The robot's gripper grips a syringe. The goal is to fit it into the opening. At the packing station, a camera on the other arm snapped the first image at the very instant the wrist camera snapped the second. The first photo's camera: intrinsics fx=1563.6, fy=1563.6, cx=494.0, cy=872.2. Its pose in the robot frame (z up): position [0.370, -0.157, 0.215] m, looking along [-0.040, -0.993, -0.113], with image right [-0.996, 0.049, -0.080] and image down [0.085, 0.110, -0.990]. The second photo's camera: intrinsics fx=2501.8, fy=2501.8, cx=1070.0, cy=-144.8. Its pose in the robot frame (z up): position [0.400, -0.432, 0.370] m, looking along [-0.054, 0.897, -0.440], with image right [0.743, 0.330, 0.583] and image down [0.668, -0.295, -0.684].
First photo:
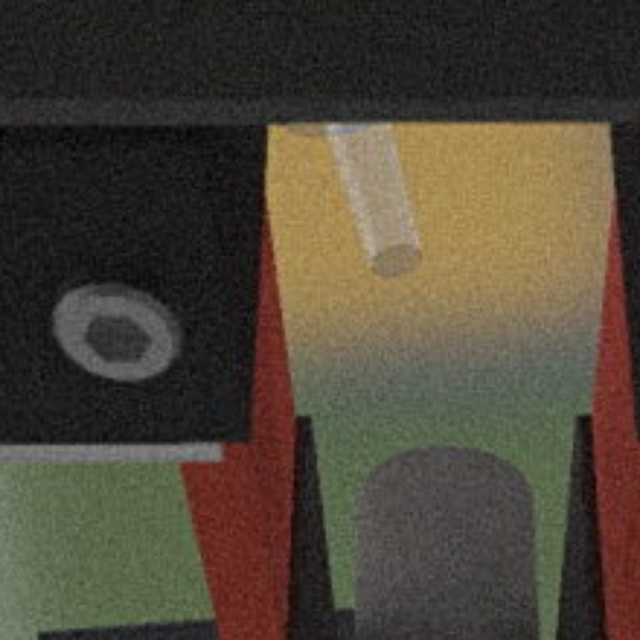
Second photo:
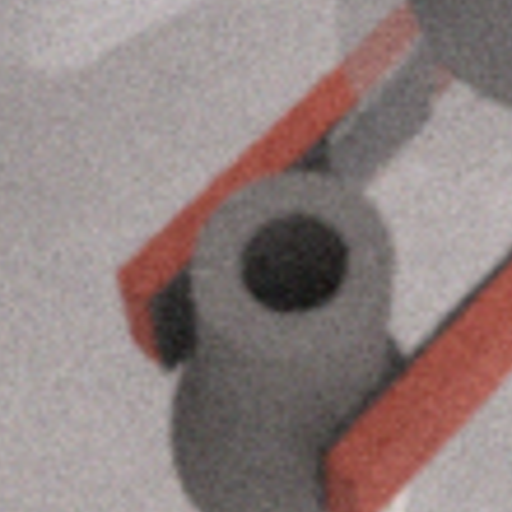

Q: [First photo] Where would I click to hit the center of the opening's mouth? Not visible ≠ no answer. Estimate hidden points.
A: (445, 505)
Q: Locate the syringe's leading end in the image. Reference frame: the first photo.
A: (396, 261)
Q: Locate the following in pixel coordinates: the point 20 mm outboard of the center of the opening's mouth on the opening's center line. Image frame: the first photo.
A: (442, 327)
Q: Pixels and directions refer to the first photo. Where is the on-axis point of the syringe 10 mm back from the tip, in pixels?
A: (369, 168)
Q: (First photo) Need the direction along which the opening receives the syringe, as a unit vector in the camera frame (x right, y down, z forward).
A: [0.03, 0.90, -0.44]
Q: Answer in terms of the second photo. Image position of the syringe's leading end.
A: (361, 155)
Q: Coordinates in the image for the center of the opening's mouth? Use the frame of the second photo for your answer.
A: (294, 263)
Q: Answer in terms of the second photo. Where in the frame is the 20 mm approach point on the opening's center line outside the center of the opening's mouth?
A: (294, 169)
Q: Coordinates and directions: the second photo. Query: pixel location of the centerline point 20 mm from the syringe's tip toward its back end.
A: (474, 47)
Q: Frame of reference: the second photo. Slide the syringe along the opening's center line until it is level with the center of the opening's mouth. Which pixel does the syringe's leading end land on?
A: (354, 278)
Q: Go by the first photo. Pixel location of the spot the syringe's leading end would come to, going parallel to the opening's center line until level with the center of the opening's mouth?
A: (395, 490)
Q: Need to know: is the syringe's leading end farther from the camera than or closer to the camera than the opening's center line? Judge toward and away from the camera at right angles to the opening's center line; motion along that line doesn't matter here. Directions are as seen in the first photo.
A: closer
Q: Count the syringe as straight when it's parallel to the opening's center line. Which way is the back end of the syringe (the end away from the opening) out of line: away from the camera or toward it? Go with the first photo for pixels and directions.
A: Toward it
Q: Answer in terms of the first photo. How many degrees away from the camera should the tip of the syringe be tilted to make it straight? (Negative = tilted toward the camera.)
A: -11.9°
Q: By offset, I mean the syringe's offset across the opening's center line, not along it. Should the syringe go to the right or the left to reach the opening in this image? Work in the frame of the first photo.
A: The right
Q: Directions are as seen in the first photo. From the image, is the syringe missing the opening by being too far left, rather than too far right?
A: Yes
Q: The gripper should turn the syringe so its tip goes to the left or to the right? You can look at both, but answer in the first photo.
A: So the tip goes to the left.
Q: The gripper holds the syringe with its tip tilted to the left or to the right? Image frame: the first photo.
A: The tip is tilted to the right.
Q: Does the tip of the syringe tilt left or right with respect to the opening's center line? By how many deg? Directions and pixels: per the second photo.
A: left, 18.2°
